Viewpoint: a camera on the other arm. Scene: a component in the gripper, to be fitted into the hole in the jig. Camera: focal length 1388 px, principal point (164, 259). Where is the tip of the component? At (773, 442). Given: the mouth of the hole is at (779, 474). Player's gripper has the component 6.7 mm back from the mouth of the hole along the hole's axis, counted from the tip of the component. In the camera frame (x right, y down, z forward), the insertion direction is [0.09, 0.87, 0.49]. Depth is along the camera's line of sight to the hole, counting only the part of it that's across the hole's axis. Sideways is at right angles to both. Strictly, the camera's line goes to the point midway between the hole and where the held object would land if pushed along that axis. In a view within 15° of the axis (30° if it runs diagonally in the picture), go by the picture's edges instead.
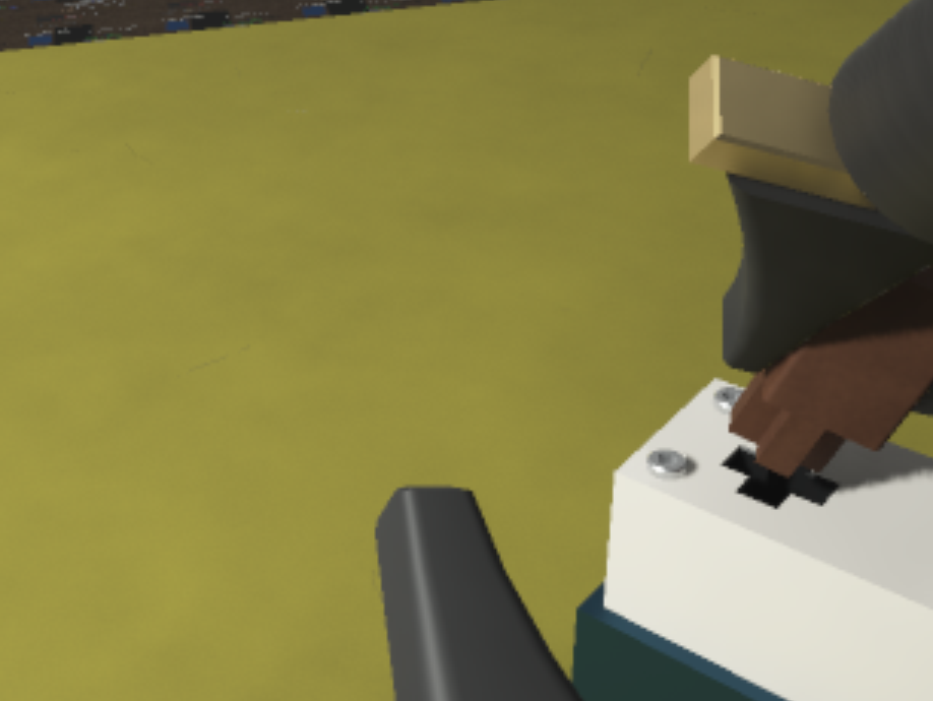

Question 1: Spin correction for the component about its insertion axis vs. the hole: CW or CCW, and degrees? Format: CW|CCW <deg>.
CW 22

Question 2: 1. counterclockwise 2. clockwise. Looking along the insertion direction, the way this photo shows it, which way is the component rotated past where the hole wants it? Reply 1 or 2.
1

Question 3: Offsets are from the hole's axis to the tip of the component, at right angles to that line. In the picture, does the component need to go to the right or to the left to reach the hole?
It needs to go to the right.

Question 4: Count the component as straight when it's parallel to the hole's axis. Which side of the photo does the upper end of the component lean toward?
The right.

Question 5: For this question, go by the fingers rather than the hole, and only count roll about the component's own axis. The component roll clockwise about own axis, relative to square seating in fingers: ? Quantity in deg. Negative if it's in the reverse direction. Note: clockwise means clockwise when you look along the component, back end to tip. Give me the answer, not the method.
20

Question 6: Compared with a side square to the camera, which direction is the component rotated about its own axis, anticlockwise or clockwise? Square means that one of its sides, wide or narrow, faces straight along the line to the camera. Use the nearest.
Anticlockwise
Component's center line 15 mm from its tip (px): (827, 370)
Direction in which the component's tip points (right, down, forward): [-0.24, 0.76, 0.60]
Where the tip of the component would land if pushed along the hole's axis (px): (768, 478)
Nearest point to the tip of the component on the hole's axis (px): (785, 438)
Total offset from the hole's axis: 2.1 mm
